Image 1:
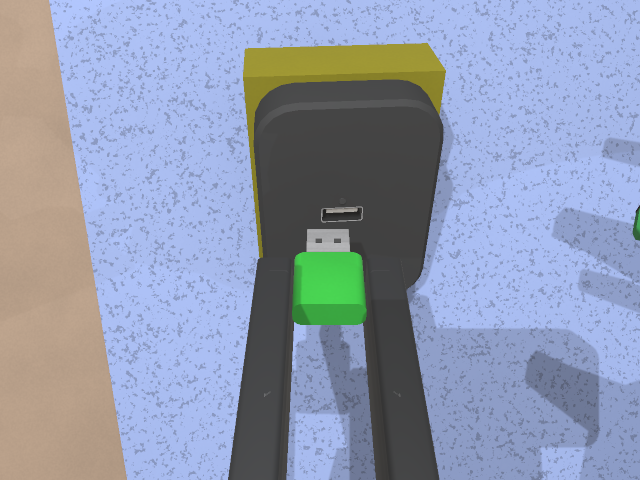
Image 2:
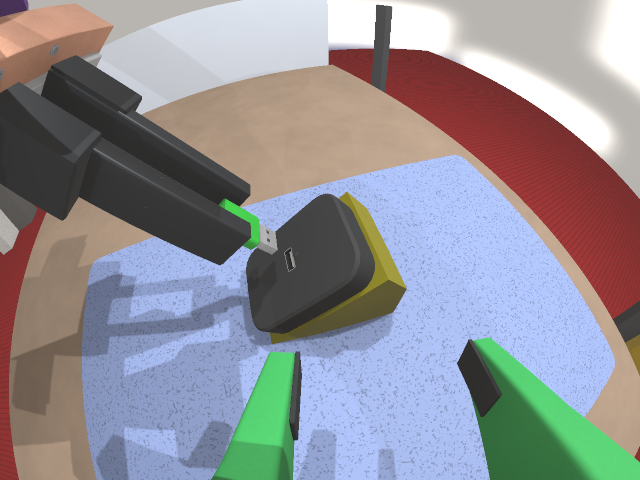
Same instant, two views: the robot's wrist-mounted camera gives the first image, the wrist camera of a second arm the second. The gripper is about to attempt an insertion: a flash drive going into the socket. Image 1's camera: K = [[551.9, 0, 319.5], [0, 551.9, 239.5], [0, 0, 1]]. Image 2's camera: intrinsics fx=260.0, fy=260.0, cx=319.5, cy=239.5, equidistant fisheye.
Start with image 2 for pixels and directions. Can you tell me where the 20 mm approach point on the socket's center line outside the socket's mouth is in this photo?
(259, 247)
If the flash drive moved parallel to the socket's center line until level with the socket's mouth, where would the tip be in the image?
(289, 250)
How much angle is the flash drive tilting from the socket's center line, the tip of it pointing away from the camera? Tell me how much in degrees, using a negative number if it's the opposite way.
-3
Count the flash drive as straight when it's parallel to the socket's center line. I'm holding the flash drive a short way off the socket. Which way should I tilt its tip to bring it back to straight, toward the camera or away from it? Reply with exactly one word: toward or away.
away
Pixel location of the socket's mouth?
(289, 259)
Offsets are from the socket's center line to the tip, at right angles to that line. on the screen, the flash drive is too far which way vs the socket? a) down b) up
b
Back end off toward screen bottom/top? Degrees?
Toward screen top, 3°
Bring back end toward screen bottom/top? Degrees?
Toward screen bottom, 3°
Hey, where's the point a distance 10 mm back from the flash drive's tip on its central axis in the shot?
(258, 235)
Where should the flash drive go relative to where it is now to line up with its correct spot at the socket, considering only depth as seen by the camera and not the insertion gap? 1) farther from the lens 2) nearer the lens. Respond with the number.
2
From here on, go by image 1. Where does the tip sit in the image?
(327, 234)
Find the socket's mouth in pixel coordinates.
(342, 214)
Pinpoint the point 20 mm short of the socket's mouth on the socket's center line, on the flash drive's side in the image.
(350, 256)
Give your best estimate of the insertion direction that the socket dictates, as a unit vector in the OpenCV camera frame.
[-0.08, -0.63, 0.77]
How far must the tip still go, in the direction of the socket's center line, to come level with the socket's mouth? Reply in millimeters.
10.9 mm
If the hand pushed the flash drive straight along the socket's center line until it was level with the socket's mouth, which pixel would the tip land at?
(324, 212)
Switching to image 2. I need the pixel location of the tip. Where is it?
(273, 243)
